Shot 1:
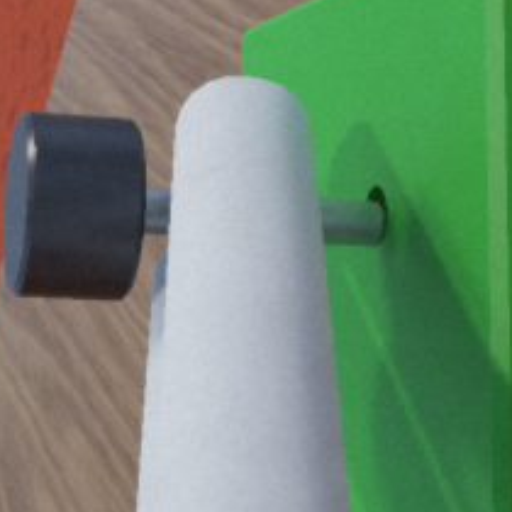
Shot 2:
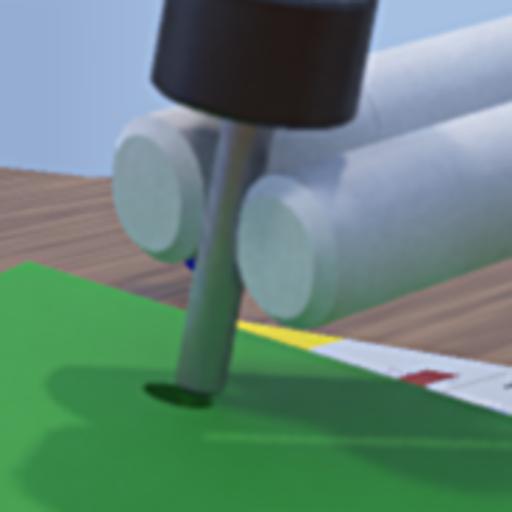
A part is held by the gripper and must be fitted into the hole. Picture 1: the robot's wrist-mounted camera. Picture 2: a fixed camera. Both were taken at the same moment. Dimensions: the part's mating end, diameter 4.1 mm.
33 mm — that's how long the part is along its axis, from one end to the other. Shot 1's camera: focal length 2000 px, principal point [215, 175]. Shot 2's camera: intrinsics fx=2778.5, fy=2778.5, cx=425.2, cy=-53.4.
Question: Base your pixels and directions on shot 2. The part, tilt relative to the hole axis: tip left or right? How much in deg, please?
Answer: right, 4°
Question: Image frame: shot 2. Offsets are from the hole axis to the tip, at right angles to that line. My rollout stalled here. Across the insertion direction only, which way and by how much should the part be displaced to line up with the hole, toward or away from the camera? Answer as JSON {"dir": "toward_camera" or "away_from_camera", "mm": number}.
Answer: {"dir": "toward_camera", "mm": 1.8}
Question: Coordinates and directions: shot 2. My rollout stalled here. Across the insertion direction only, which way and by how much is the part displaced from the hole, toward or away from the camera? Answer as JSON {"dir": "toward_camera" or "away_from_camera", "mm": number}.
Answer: {"dir": "away_from_camera", "mm": 1.8}
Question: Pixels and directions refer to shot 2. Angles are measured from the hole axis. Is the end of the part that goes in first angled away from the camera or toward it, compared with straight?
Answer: away
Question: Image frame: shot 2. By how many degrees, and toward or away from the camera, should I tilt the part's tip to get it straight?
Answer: 3 degrees, toward the camera.
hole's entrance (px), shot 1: [376, 215]
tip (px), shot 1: [382, 224]
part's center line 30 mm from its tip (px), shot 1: [51, 205]
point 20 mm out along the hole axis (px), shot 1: [164, 213]
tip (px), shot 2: [198, 390]
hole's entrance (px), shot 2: [178, 395]
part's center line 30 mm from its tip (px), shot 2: [268, 14]
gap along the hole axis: 0.3 mm
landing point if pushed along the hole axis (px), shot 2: [197, 393]
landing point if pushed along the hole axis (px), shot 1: [384, 225]
